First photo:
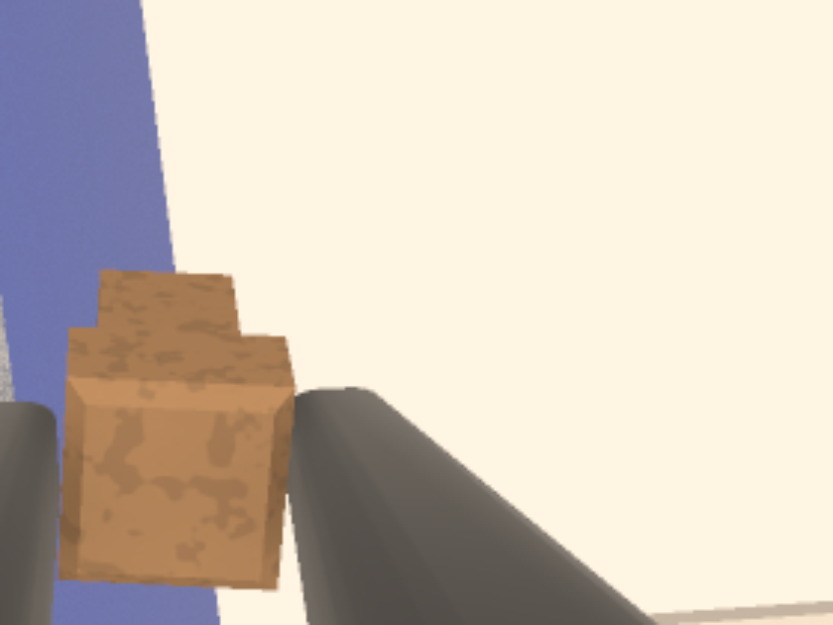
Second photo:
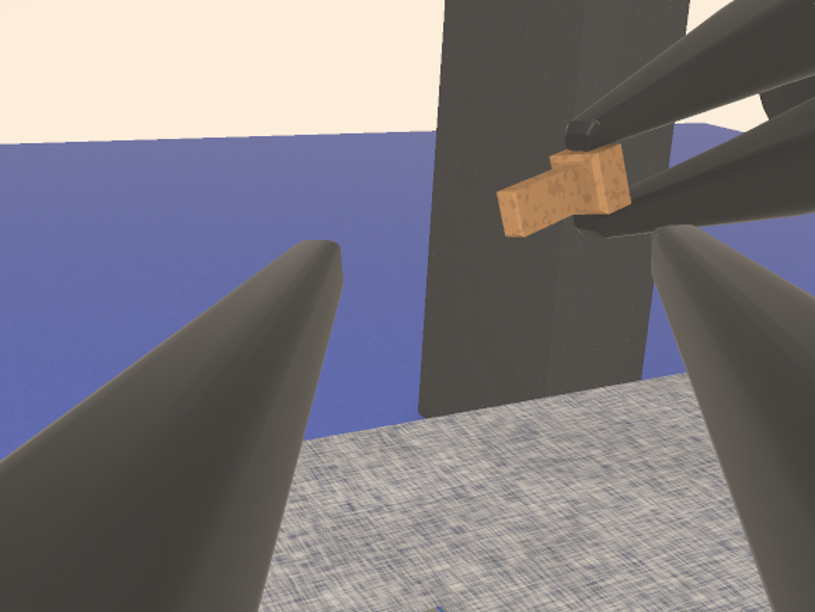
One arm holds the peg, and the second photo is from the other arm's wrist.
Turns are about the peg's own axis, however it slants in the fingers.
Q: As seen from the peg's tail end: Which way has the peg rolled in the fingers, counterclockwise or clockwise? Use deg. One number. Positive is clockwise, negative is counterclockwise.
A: +6
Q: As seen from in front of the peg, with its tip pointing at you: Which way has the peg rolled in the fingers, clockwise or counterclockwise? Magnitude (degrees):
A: Counterclockwise, 6°
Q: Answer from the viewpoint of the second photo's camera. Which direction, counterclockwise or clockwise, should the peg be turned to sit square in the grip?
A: Clockwise
